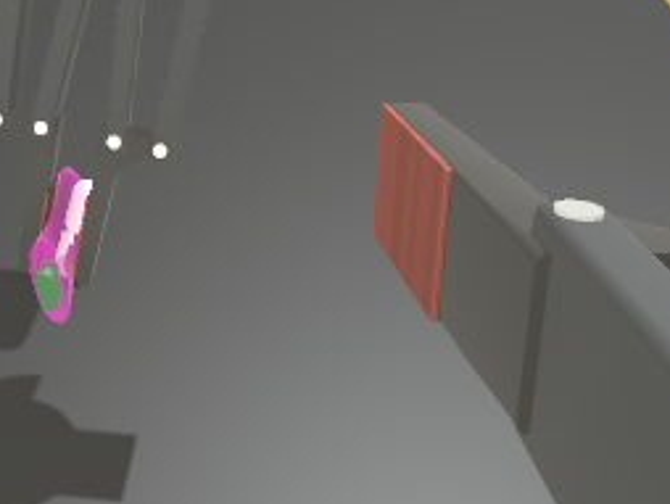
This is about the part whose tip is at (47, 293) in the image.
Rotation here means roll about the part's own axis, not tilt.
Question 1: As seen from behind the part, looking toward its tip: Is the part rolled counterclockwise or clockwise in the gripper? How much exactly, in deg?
19° clockwise

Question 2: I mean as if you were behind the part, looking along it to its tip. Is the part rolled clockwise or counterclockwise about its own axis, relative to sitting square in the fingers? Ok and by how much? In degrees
19° clockwise

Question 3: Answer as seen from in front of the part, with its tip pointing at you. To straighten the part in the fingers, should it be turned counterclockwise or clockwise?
clockwise

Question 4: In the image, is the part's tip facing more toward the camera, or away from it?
toward
